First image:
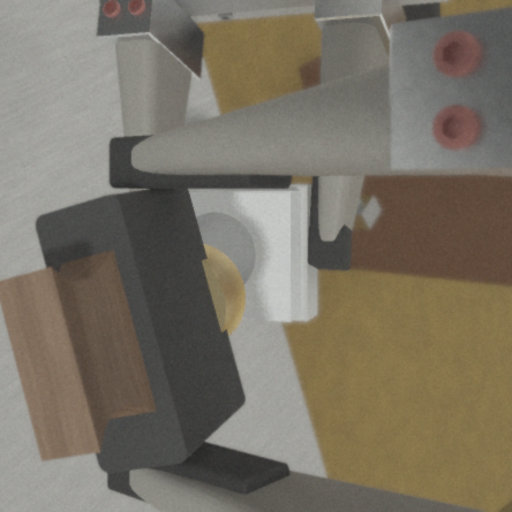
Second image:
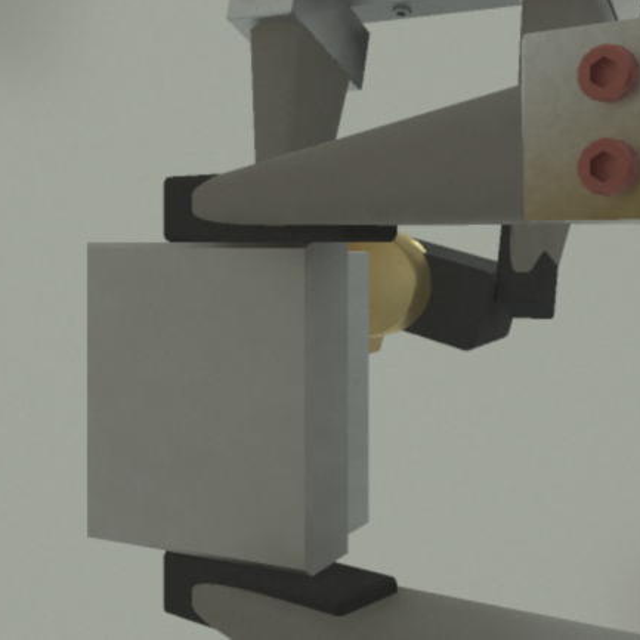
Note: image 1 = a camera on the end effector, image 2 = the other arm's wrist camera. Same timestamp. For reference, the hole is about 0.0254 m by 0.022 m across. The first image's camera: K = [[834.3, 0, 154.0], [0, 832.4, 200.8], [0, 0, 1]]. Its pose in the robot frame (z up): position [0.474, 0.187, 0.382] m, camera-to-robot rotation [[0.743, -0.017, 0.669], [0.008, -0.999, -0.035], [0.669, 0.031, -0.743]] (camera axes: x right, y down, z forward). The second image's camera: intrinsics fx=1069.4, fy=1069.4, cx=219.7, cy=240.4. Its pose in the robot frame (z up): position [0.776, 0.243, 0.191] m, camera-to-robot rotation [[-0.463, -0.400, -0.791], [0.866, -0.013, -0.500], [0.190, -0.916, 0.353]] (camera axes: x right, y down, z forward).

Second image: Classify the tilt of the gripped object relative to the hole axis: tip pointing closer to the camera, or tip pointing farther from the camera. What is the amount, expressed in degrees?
closer, 2 degrees
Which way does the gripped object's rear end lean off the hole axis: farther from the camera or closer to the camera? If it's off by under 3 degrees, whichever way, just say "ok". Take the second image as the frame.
ok
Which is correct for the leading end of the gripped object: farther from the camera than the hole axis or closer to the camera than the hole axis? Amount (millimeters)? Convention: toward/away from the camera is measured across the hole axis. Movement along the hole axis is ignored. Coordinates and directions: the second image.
farther, 1 mm
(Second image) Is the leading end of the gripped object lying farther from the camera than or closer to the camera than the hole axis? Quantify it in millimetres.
farther, 1 mm
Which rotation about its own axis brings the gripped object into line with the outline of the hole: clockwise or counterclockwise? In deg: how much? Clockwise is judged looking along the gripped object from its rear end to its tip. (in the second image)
clockwise, 15 degrees
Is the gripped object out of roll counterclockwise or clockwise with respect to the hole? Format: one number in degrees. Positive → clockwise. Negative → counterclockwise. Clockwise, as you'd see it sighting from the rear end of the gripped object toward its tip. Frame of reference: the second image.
-15
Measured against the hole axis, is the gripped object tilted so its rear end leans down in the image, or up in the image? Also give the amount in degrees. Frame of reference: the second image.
up, 1 degree
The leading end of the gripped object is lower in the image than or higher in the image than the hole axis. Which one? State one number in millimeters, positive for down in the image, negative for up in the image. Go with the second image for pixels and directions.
-14
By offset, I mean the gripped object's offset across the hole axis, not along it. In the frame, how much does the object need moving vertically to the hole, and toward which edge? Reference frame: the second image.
14 mm, toward the bottom edge
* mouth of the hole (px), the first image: [215, 254]
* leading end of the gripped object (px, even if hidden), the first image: [197, 293]
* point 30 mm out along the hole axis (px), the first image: [169, 265]
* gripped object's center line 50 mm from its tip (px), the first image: [75, 351]
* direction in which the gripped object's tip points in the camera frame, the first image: [0.41, -0.07, 0.91]
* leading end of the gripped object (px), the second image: [363, 283]
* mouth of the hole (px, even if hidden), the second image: [270, 379]
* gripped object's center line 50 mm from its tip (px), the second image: [436, 275]
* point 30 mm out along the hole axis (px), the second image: [347, 361]
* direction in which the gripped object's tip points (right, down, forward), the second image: [-0.46, 0.00, -0.89]
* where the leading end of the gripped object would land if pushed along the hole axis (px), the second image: [250, 294]
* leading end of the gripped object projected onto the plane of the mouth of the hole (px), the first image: [264, 270]
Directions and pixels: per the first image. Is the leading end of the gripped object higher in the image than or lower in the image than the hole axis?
lower
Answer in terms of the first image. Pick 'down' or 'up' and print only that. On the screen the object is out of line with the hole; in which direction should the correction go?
up
